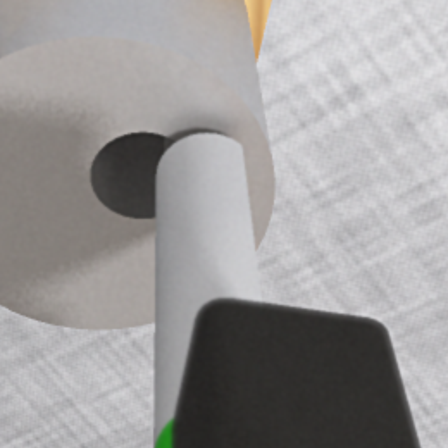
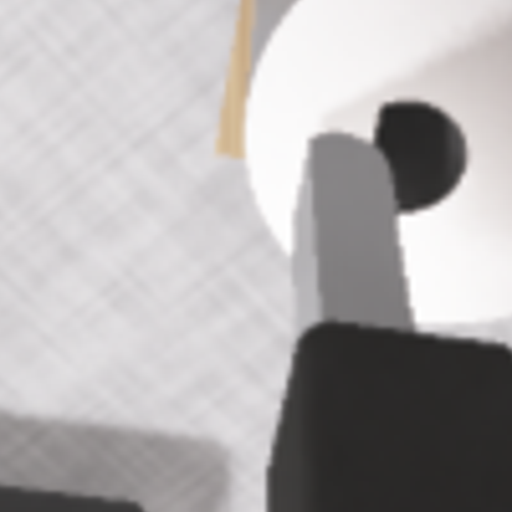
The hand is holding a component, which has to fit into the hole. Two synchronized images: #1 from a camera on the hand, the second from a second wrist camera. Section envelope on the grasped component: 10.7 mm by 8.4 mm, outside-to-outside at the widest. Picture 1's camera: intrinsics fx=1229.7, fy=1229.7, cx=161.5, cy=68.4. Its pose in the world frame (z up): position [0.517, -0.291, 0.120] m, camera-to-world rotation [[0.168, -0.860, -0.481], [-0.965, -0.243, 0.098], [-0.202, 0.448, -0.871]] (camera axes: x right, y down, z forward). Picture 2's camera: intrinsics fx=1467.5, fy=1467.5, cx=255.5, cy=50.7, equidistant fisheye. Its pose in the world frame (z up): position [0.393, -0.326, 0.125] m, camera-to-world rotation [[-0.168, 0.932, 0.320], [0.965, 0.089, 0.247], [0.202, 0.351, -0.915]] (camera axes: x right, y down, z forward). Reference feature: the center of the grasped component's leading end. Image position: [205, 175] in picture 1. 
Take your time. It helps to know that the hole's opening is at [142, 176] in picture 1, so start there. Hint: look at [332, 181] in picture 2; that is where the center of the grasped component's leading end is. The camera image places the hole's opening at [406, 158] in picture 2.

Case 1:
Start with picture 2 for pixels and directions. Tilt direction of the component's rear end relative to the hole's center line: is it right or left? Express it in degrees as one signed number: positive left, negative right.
0
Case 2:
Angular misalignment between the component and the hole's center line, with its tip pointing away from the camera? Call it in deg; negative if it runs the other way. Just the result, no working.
-5
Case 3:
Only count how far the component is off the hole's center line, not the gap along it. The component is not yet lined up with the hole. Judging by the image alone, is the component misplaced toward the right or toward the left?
Toward the left
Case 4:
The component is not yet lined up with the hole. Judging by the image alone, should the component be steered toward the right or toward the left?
Toward the right
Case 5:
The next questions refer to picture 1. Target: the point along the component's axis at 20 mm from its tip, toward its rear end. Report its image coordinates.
[213, 280]
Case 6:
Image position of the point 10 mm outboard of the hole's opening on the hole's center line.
[142, 231]
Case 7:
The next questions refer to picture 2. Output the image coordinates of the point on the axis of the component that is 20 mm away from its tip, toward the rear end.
[343, 304]
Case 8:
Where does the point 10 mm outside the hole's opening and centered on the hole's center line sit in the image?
[415, 204]
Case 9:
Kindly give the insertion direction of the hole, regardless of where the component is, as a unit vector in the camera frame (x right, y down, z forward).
[0.02, -0.32, 0.95]
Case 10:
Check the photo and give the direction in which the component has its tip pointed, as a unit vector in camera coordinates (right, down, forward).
[0.00, -0.41, 0.91]
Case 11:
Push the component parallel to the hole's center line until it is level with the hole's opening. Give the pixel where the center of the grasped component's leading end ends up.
[331, 172]
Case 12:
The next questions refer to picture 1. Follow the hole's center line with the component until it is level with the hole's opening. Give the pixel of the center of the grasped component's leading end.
[205, 164]
